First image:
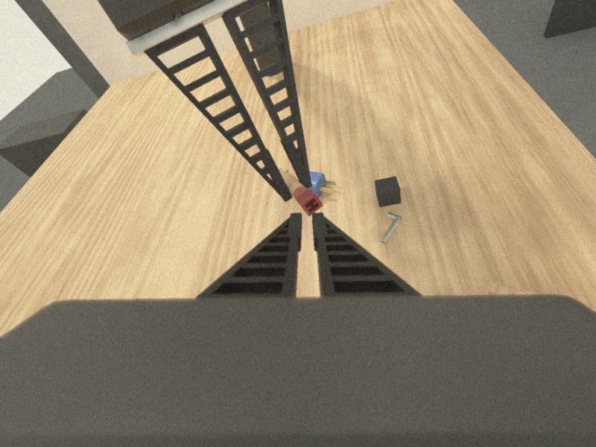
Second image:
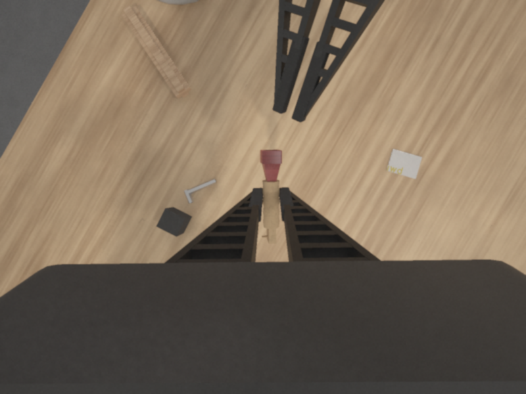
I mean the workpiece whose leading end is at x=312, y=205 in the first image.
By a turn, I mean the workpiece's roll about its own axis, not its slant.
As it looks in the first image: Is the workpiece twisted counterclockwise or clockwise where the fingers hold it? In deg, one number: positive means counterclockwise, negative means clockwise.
9
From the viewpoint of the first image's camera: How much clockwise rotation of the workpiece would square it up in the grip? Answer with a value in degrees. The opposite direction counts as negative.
9
